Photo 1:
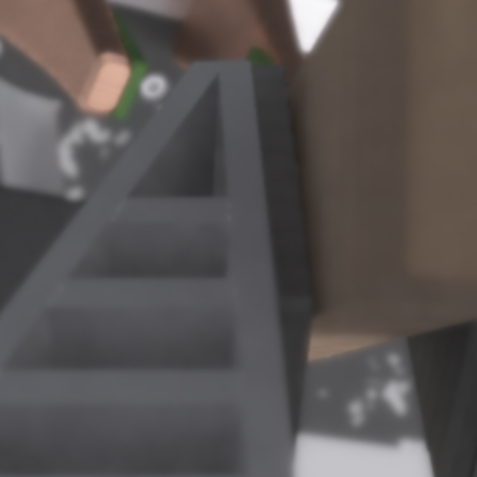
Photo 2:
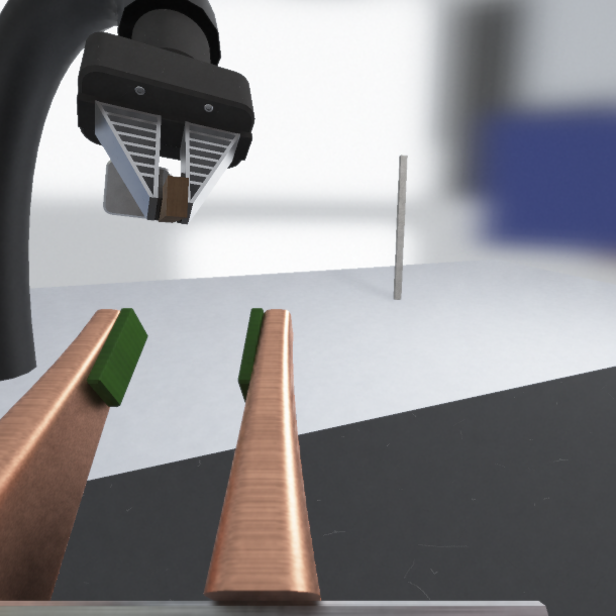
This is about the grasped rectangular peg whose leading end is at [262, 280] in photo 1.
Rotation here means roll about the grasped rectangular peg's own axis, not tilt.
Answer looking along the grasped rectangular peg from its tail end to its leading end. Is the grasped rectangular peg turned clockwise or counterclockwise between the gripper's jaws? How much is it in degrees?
2 degrees clockwise
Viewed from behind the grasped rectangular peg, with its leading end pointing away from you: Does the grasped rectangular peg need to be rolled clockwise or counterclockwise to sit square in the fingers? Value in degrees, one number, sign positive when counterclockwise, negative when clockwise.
2
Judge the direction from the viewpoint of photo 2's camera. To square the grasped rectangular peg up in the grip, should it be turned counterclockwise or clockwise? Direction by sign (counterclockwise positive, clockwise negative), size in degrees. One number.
-2
